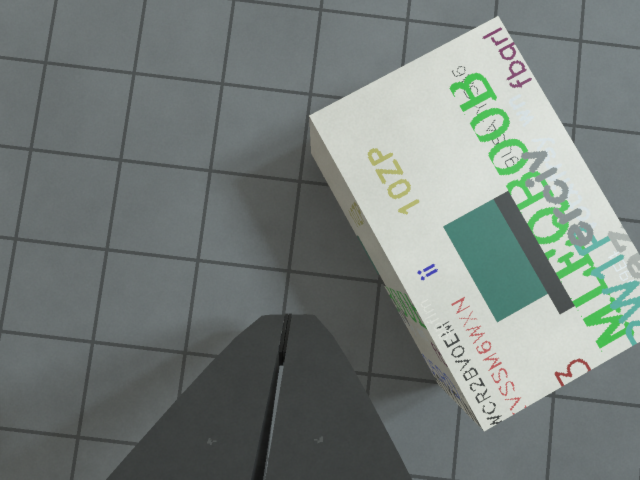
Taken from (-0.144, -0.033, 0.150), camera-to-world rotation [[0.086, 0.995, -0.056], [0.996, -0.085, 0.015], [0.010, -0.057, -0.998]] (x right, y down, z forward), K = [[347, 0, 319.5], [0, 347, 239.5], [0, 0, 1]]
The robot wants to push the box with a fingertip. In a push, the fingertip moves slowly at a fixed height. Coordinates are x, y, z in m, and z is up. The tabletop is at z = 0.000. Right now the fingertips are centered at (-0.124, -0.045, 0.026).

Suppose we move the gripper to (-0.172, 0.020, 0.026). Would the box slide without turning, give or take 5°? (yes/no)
no

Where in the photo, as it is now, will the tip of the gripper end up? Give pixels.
(456, 169)
